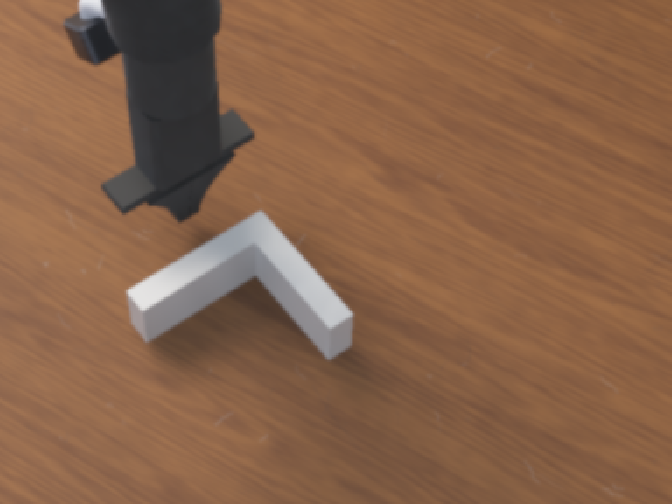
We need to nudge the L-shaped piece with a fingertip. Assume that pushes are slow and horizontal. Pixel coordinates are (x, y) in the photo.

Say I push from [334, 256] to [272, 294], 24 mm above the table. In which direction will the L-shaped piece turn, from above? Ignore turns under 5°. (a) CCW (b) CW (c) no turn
b
